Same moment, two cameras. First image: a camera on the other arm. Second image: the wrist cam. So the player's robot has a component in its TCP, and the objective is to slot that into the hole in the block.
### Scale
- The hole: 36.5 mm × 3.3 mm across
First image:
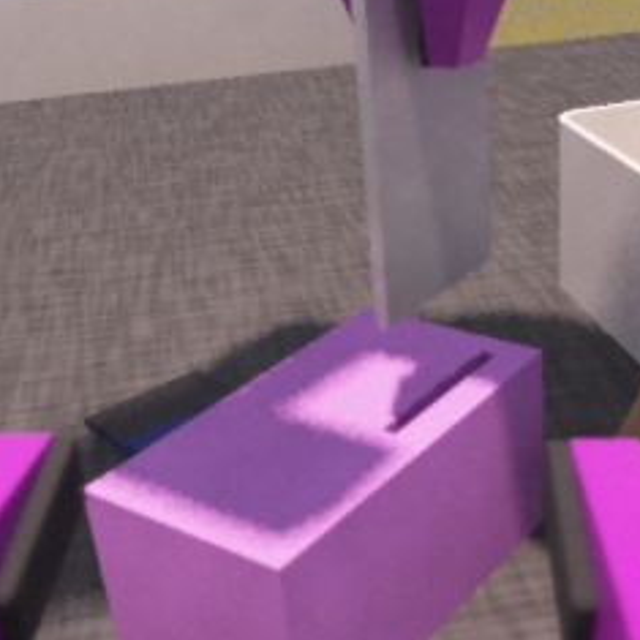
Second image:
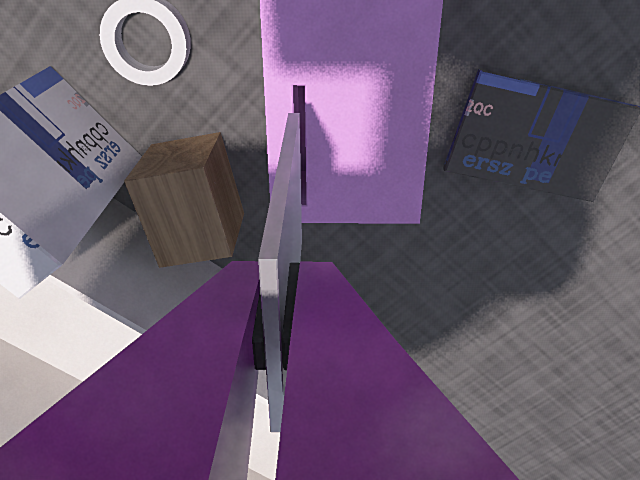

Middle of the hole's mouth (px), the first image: (441, 389)
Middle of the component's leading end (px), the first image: (437, 291)
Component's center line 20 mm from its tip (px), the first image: (432, 190)
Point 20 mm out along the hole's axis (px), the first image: (436, 297)
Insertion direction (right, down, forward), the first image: [0.07, 0.87, 0.48]
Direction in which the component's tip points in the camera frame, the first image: [0.07, 0.87, 0.48]
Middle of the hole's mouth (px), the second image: (300, 148)
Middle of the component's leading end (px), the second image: (295, 180)
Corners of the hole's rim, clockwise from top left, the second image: (292, 85), (304, 85), (306, 205), (295, 205)
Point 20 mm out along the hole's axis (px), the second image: (296, 178)
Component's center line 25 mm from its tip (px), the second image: (289, 230)
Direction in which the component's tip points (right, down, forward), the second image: [0.02, -0.52, 0.86]
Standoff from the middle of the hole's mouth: 21.3 mm
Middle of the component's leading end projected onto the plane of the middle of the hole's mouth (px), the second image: (299, 149)
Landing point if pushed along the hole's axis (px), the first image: (442, 389)
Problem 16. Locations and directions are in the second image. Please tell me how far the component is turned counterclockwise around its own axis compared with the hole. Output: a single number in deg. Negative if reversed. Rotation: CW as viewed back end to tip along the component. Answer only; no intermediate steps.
0
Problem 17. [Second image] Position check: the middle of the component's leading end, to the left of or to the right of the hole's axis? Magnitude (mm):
Left, 0.1 mm
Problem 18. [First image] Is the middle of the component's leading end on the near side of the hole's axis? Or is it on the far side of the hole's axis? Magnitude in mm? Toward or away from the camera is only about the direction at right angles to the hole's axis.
Far side, 0.1 mm
